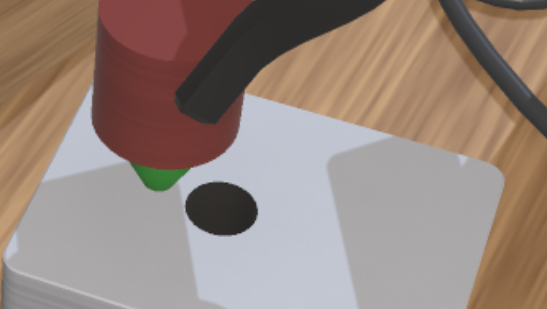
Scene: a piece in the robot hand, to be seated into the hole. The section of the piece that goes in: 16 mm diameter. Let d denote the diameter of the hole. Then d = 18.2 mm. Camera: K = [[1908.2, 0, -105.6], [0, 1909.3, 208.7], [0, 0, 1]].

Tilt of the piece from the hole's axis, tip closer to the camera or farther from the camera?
Closer

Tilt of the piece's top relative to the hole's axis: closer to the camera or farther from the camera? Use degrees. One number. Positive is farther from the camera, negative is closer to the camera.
2

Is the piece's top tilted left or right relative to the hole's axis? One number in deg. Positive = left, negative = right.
1

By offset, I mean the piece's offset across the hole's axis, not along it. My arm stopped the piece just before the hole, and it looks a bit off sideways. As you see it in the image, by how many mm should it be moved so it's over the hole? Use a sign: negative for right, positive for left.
-16.4 mm

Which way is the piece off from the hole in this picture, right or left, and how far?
Left, 16.4 mm

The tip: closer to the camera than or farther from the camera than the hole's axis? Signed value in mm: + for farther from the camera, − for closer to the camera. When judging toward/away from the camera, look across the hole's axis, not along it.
-3.7
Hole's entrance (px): [221, 208]
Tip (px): [158, 180]
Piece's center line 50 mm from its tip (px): [174, 27]
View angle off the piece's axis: 44 degrees
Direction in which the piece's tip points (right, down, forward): [0.02, 0.69, 0.73]
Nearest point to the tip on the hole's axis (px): [226, 179]
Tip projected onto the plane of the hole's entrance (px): [154, 209]
